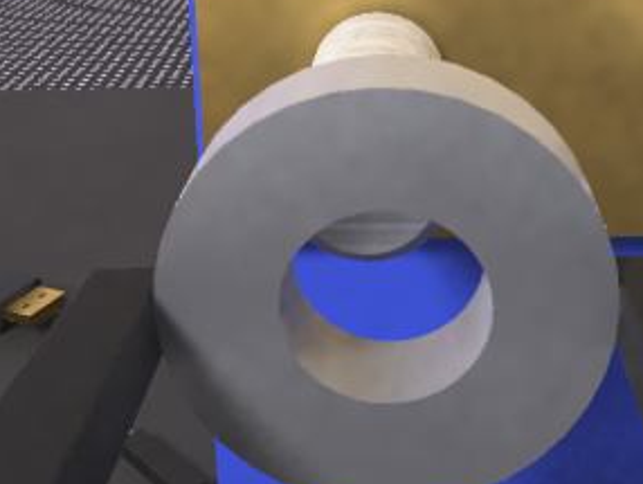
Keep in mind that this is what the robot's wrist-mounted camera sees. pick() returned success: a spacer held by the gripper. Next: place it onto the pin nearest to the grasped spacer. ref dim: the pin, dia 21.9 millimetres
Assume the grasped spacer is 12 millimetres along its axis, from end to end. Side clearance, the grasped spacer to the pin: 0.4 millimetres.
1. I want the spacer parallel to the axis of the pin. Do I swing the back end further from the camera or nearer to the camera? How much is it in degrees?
1° nearer

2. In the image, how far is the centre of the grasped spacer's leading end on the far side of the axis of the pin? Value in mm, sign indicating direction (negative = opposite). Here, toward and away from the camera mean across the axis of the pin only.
5.3

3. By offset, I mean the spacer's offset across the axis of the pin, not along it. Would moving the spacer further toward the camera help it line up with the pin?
Yes

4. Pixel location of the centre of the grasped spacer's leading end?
[388, 255]

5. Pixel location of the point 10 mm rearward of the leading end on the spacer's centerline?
[386, 298]

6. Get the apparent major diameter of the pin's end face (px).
145

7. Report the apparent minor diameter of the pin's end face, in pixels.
135

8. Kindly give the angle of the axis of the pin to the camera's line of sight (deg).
23

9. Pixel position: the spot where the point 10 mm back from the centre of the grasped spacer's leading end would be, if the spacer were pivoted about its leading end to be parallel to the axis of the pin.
[386, 297]

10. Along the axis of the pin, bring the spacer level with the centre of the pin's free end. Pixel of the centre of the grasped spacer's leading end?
[389, 229]

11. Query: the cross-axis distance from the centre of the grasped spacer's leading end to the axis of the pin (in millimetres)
6.2
